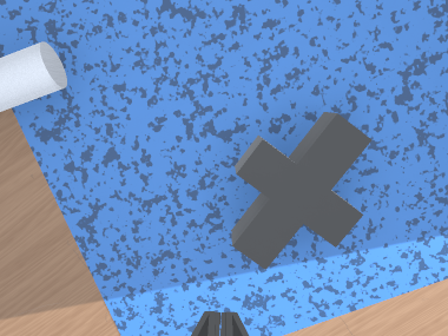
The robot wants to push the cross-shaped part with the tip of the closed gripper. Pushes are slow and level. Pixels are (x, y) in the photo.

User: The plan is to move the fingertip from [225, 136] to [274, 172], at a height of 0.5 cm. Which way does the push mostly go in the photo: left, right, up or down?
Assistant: right

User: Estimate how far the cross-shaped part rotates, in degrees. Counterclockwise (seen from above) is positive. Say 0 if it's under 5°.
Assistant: 0
